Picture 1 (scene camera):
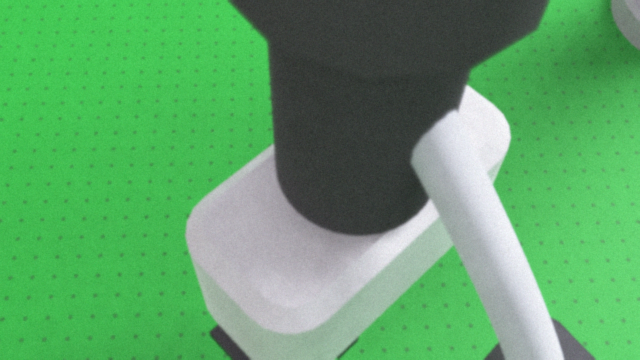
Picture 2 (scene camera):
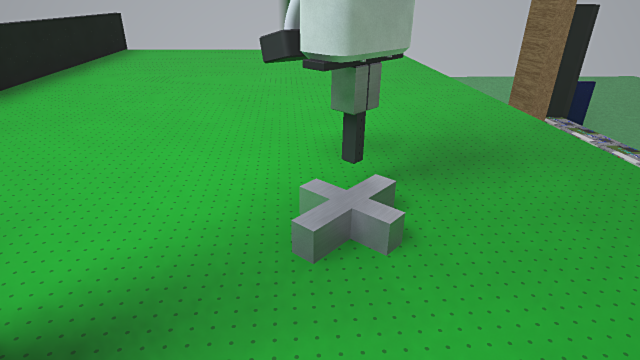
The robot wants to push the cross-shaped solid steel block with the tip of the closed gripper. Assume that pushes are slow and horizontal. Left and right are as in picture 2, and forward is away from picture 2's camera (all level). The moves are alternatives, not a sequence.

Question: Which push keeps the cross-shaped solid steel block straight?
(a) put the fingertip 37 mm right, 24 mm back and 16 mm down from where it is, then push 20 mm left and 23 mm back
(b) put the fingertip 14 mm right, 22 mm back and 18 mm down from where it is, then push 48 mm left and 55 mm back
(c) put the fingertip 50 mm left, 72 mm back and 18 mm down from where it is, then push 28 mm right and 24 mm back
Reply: (a)

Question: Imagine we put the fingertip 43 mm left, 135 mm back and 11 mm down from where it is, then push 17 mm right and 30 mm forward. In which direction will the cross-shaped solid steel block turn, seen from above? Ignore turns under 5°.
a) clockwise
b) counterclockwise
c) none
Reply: c

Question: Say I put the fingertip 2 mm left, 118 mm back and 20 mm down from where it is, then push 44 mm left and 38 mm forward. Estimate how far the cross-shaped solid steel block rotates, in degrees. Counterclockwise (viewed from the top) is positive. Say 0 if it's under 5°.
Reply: -42

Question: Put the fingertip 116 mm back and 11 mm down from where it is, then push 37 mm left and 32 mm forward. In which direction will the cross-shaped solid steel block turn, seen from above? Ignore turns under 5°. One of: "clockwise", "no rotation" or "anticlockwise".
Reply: clockwise

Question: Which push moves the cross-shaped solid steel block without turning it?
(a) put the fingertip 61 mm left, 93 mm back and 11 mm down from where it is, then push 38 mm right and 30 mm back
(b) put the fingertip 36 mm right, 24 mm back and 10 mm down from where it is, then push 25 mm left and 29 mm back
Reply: (b)

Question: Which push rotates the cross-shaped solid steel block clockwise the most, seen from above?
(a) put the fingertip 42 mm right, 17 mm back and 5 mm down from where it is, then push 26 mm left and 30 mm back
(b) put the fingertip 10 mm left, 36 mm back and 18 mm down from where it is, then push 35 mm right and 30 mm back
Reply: (b)

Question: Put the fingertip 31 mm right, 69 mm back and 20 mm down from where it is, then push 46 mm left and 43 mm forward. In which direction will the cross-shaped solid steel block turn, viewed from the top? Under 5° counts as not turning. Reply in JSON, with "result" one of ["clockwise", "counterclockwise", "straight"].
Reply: {"result": "counterclockwise"}

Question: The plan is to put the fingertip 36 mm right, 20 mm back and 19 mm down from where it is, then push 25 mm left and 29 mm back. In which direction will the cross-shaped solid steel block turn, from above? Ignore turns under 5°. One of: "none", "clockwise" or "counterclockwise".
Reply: none

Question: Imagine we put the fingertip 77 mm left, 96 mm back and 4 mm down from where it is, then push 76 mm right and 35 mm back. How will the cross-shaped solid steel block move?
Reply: It slides, and turns counterclockwise by about 30° (seen from above).

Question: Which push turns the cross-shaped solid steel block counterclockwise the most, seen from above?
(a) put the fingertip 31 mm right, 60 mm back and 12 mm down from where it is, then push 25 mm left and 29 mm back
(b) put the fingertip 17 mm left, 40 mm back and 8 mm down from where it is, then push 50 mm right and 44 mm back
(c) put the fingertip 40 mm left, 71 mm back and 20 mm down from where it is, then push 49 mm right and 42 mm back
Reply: (c)
